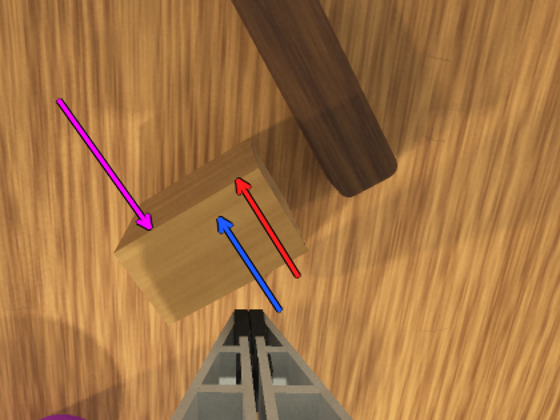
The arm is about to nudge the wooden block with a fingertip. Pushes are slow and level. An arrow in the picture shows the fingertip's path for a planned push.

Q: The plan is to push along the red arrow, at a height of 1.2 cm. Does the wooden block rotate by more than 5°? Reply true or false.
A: true
